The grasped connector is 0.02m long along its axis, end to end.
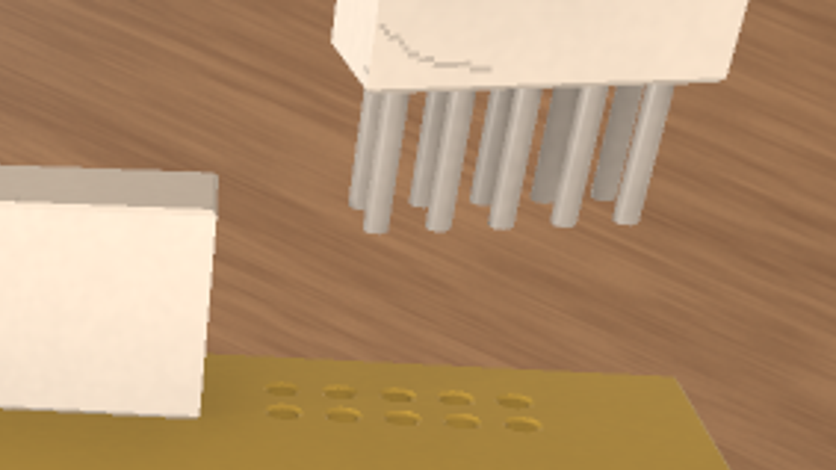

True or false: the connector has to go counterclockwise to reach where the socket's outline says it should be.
False.
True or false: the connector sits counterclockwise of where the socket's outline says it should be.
True.
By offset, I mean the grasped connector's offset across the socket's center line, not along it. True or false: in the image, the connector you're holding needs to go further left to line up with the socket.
True
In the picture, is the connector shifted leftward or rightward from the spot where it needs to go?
It's shifted rightward.
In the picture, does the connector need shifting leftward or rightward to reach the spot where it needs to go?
It needs shifting leftward.
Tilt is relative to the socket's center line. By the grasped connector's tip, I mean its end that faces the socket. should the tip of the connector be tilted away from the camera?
no
